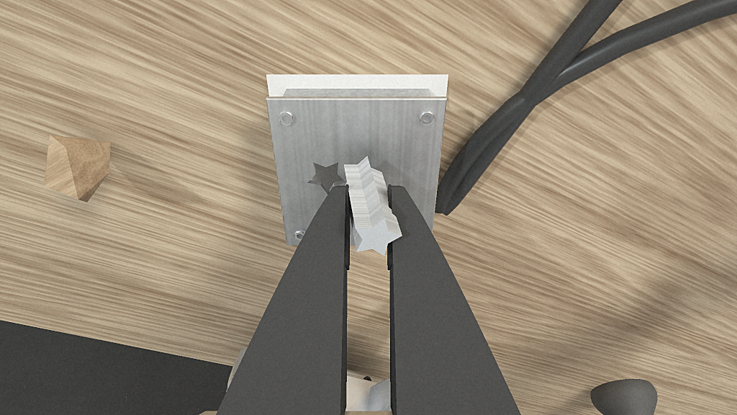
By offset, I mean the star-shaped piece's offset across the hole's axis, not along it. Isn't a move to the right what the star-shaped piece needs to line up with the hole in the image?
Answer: No

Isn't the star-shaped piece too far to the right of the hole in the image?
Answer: Yes

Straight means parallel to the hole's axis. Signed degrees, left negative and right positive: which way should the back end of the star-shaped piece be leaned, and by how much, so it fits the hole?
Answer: -8°

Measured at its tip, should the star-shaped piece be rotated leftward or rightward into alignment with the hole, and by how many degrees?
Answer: Rightward, 8°

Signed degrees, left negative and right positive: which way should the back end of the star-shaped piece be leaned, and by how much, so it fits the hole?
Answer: -8°

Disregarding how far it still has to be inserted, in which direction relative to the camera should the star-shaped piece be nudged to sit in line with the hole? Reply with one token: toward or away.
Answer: away

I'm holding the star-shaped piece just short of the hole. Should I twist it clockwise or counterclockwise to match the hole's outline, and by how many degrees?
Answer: Clockwise, 19 degrees.
